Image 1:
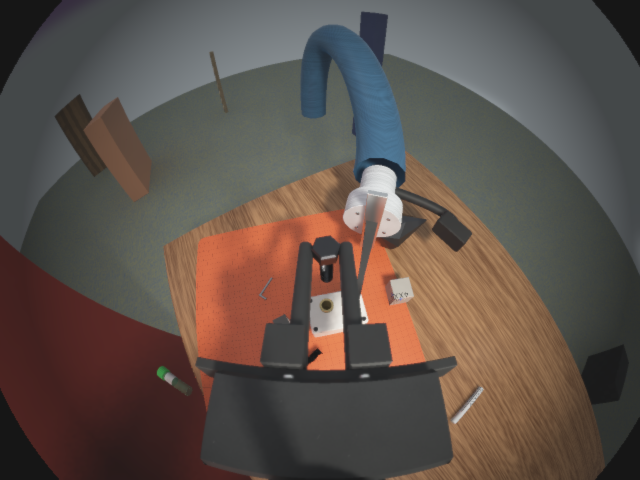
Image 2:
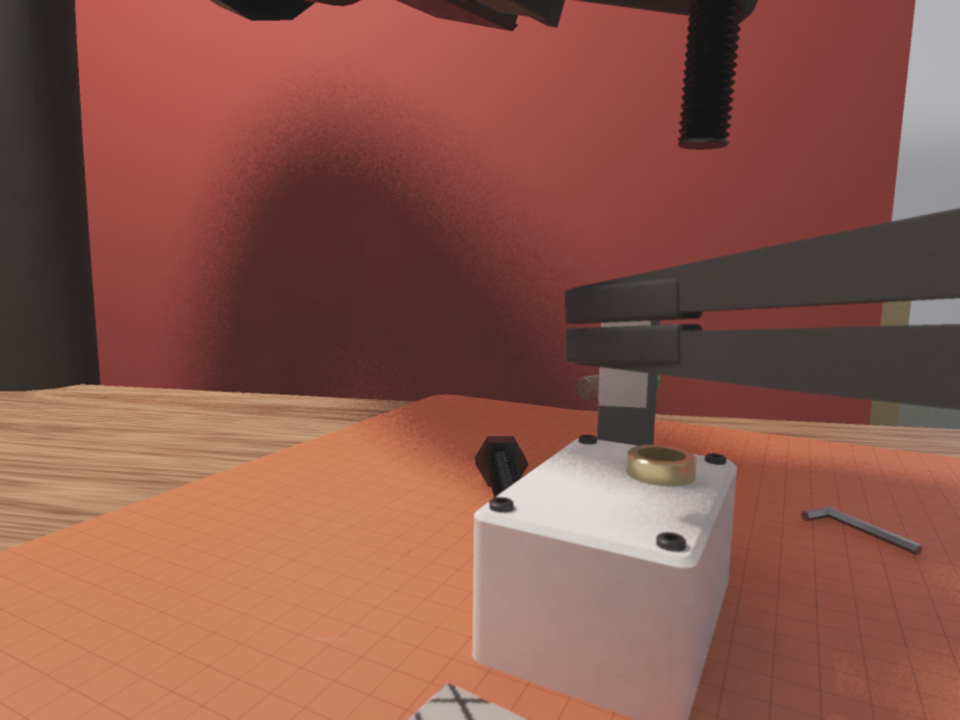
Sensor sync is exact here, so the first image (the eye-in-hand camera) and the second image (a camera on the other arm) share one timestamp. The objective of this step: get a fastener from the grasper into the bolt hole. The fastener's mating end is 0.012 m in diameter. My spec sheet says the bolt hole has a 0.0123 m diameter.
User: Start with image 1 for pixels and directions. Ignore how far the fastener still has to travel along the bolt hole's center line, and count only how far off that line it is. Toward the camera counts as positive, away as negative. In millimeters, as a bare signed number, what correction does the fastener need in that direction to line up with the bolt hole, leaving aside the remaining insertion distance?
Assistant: 5.8

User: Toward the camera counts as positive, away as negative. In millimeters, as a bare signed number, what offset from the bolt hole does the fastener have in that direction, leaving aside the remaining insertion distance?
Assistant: -5.8

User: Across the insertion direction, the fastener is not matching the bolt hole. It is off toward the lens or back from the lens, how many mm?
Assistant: Back from the lens, 5.8 mm.
